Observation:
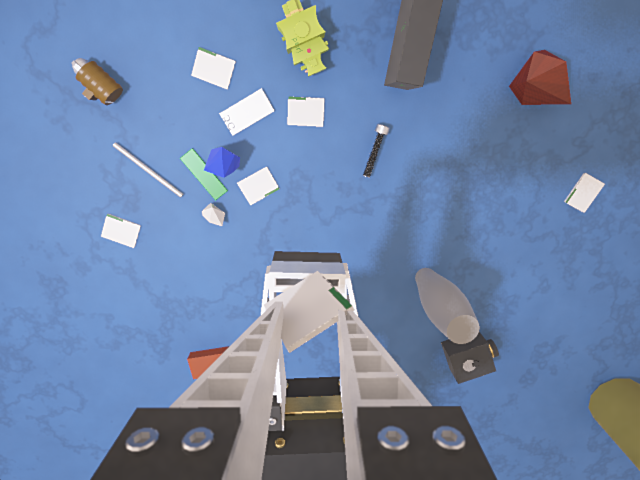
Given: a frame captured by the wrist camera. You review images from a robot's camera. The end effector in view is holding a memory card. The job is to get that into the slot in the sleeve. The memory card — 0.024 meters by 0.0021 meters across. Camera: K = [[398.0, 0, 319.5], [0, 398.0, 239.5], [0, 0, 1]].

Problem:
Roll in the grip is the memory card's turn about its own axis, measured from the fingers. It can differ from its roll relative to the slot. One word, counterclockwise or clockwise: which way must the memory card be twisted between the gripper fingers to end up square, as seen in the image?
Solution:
clockwise

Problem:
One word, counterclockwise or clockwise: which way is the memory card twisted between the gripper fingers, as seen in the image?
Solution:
counterclockwise

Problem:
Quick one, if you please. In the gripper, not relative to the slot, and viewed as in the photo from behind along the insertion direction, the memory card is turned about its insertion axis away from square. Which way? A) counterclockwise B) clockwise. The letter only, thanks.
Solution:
A

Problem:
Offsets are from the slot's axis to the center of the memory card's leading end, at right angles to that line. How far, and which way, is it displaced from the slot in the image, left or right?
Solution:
5.9 mm left

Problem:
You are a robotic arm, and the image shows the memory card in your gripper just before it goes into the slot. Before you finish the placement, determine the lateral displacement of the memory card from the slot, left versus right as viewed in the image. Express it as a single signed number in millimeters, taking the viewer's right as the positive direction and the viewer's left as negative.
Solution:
-5.9 mm

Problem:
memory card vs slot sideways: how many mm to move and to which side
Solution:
5.9 mm, right

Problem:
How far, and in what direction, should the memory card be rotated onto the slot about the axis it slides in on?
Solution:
29 degrees clockwise

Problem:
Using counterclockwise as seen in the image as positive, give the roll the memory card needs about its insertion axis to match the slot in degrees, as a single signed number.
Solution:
-29

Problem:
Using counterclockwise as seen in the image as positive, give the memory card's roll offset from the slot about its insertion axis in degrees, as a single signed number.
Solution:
29

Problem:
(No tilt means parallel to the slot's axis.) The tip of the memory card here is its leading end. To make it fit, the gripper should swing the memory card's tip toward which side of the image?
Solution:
Right
